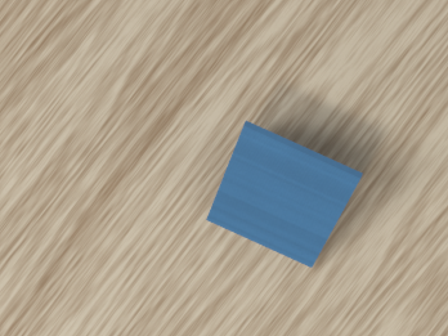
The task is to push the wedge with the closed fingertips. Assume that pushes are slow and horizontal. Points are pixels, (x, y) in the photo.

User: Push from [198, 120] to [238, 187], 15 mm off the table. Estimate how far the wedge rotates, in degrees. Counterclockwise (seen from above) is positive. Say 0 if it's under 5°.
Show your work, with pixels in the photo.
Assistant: In the photo, it goes mostly down.
The center of mass is at [285, 185].
The push's line passes left of the center of mass.
Pushing down, left of the center of mass, turns it counterclockwise.
Answer: 24
